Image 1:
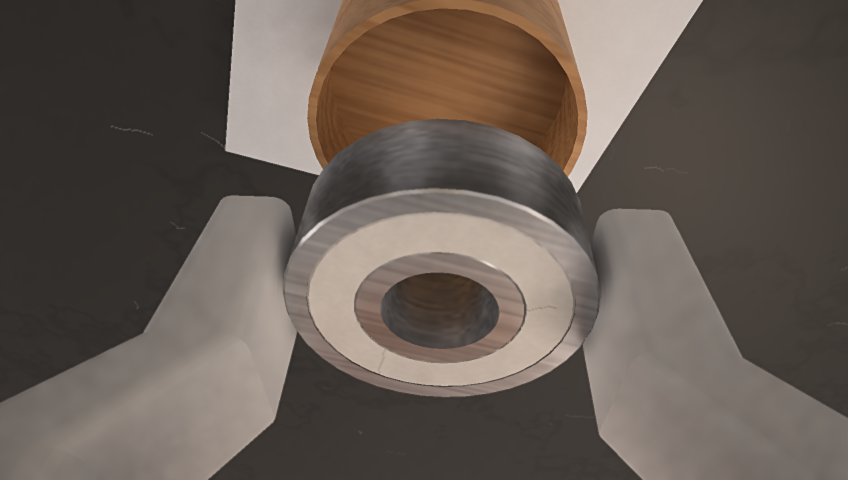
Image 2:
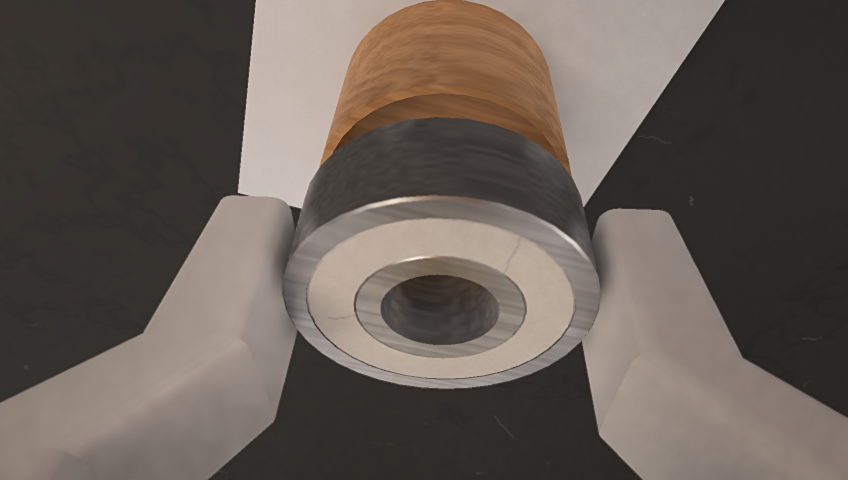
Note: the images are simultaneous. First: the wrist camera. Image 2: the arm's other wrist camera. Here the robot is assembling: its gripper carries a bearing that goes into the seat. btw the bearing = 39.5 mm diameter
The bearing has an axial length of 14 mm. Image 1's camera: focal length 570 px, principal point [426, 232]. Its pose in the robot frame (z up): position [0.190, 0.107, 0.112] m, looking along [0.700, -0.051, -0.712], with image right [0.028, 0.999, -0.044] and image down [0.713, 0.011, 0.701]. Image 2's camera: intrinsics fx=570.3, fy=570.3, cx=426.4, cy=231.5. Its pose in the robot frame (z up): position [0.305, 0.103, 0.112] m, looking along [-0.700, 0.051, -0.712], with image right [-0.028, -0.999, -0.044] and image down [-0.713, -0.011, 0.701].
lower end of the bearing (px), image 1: [442, 238]
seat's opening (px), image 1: [445, 136]
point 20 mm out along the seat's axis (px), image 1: [442, 225]
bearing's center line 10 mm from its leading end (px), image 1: [440, 290]
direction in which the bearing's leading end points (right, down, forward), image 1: [0.05, -0.68, 0.73]
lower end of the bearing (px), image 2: [442, 232]
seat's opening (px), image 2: [443, 197]
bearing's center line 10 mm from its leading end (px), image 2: [440, 288]
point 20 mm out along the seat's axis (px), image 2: [440, 288]
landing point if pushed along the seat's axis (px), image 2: [444, 165]
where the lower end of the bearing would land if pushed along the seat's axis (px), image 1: [445, 170]
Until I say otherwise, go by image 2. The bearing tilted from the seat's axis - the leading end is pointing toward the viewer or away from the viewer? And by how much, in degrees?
2° toward
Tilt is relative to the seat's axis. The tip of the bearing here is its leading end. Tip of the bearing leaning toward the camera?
Yes
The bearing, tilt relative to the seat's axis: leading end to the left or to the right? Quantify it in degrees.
0°
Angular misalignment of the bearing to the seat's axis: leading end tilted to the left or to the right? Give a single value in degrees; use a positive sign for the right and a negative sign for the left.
0
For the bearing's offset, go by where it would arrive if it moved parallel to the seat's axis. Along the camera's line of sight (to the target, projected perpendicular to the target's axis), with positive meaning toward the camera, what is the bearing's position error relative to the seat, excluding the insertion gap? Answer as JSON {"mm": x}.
{"mm": 7}
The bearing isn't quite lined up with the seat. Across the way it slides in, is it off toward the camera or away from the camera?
toward
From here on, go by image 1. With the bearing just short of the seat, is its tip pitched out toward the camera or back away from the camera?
Back away from the camera
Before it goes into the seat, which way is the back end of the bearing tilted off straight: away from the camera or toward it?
The back end is tilted 2° toward the camera.
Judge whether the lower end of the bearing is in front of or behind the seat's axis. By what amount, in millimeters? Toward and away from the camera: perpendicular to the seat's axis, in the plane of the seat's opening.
7 mm behind
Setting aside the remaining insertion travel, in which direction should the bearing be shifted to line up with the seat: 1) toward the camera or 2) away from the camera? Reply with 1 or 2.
1
